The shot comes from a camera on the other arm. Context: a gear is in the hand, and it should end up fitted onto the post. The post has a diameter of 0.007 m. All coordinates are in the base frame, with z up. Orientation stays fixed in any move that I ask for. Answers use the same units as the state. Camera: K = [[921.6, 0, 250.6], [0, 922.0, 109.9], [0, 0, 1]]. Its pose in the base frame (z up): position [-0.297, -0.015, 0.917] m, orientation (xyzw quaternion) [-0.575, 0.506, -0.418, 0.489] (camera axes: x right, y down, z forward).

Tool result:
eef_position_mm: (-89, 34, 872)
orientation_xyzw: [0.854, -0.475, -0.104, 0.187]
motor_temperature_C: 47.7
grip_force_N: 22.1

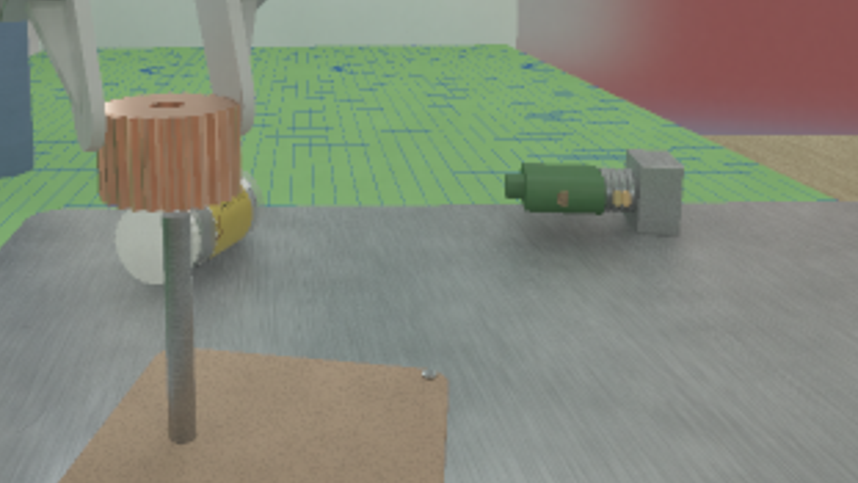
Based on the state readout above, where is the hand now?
(-89, 34, 872)
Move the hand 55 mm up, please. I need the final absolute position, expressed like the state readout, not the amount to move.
(-89, 34, 927)
